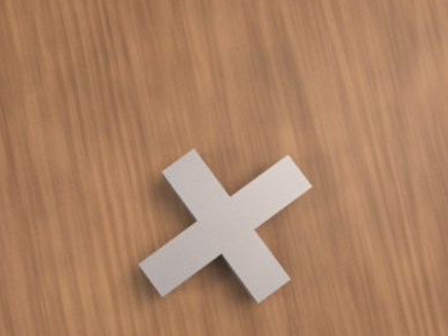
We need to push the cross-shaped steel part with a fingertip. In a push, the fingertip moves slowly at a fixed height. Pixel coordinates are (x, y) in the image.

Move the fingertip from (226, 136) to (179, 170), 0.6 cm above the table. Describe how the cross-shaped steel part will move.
It slides, and turns counterclockwise by about 25° (seen from above).
